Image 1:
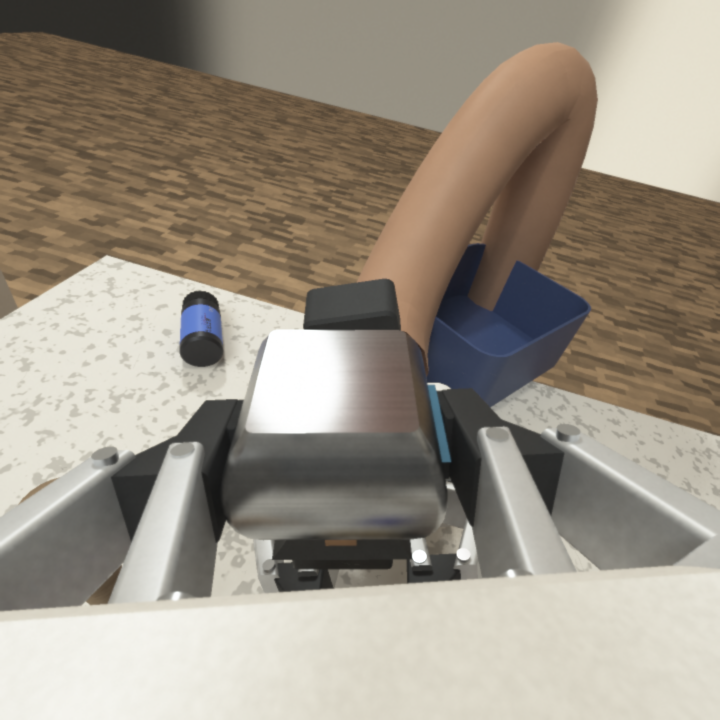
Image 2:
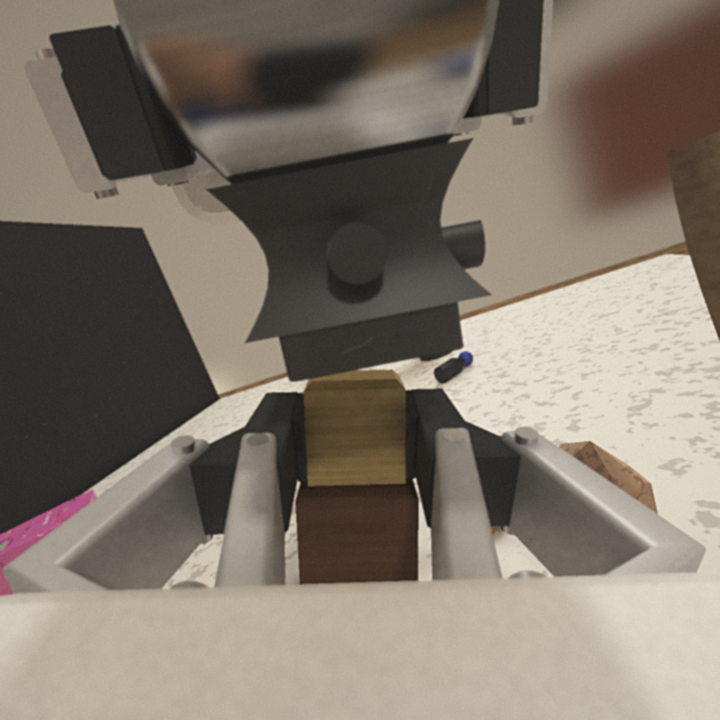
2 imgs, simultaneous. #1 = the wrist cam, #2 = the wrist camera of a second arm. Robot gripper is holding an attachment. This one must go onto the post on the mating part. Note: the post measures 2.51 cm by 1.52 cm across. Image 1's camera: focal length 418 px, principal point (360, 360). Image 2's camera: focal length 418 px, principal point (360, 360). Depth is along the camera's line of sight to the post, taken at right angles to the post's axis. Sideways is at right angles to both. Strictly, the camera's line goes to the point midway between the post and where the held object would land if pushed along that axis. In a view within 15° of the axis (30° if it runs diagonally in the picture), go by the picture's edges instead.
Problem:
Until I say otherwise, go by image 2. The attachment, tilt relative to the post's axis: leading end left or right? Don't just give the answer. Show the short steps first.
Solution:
Leading end at (372, 354)
50 mm back along its center line: (319, 69)
If it were straight, that would be at (368, 66)
The difference has a component of 49.1 px left
At about 5.9 px/mm, that's 49.1 / 5.9 = 8.3 mm
Its rear end leans asin(8.3 / 50) = 10° that way, so its leading end points right
So: Right

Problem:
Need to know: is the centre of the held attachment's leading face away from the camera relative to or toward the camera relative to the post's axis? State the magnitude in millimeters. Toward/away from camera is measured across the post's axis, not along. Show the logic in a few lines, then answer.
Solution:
Image 2: leading end at (372, 354), post at (354, 374)
Image 1: leading end at (343, 537), post at (358, 643)
Let g be the gap along the axis, d the offset away from image 2's camera, and s the offset to the right in image 2
s ≈ 4.2 mm
In image 2 it looks 3.8 mm out along the axis: 0.97 g + 0.23 d = 3.8
In image 1 it looks 26.7 mm out along the axis: 0.31 g - 0.78 d + 0.54 s = 26.7
Solving: g = 10.4 mm, d = -27.2 mm
So: Toward, 27.2 mm

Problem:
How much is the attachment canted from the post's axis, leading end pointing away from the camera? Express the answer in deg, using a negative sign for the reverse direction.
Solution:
1

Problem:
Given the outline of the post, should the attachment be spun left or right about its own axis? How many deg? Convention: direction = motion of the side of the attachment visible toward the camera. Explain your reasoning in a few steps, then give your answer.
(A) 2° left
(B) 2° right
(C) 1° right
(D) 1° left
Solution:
Across its leading end, its midline runs from (294, 369) to (450, 339)
Matched to the post, that would run from (294, 369) to (451, 339)
So it's rolled about 2° right
So: A

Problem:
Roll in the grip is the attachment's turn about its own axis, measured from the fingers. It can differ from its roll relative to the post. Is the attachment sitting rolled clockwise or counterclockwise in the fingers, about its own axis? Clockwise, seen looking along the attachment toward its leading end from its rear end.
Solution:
Clockwise
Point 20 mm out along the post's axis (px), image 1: (345, 620)
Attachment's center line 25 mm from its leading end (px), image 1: (341, 494)
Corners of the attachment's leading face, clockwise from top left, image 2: (299, 358), (438, 331), (466, 349), (287, 384)
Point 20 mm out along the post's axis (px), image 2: (352, 297)
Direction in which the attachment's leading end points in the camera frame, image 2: [0.19, 0.96, 0.21]
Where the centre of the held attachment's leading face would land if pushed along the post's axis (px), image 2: (373, 405)
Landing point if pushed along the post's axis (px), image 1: (349, 551)

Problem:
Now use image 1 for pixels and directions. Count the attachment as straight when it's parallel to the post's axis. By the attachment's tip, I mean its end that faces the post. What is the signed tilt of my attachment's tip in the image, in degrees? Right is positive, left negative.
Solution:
-9°
